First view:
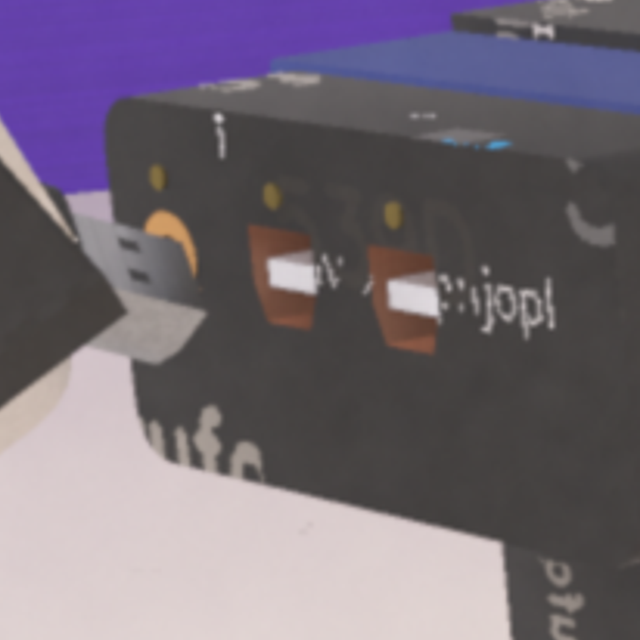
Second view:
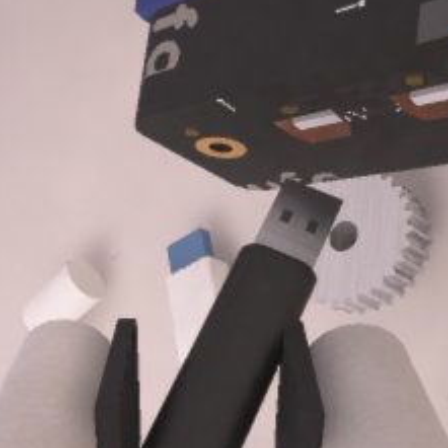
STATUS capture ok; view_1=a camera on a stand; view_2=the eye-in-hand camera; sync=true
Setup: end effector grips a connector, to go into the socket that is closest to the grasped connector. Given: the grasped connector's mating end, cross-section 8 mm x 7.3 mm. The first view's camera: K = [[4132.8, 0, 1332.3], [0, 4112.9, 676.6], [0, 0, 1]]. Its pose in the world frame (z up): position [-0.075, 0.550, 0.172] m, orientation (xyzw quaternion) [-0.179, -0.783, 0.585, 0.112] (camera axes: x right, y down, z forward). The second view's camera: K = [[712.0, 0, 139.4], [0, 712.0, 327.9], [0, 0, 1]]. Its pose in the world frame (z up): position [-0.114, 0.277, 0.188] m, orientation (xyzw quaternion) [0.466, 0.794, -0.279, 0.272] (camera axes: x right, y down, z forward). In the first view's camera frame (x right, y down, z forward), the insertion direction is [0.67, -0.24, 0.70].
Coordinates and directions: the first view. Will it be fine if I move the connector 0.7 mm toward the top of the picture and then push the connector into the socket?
No. Swing the connector's rear end 23 degrees toward the bottom of the picture, pivoting on its tip. Twist it 39 degrees counterclockwise, as seen from its rear end. Then make that move, and guide it straight in.
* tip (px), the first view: [174, 309]
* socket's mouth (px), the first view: [284, 277]
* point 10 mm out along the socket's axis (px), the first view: [177, 299]
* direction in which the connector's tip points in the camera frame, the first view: [0.67, 0.16, 0.72]
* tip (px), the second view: [309, 202]
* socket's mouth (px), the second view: [316, 127]
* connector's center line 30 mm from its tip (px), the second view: [217, 395]
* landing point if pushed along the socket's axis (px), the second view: [318, 130]
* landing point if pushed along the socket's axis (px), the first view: [283, 287]
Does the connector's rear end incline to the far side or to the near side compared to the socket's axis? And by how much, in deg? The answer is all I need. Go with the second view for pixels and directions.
near side, 18 degrees
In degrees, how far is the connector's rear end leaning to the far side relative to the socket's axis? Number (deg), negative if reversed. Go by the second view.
-18
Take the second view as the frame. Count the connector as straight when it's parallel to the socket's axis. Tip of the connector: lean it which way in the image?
Left
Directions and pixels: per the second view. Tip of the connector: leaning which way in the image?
Right
